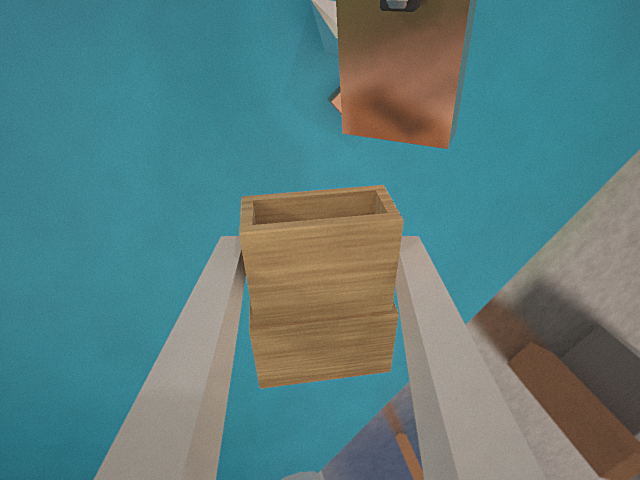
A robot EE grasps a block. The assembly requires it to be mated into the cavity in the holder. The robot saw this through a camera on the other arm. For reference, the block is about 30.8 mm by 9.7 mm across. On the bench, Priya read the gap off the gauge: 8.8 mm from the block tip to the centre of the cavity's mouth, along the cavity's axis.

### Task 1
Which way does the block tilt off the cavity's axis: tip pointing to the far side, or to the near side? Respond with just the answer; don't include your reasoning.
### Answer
far side
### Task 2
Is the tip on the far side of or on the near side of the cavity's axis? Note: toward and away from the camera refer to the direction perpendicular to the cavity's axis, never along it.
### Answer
far side
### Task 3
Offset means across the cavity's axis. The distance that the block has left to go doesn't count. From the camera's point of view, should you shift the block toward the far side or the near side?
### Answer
The near side
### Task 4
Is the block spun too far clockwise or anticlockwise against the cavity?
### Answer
clockwise
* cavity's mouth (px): (318, 206)
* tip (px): (397, 134)
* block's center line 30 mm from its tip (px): (403, 18)
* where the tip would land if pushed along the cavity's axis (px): (394, 162)
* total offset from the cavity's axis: 34.5 mm
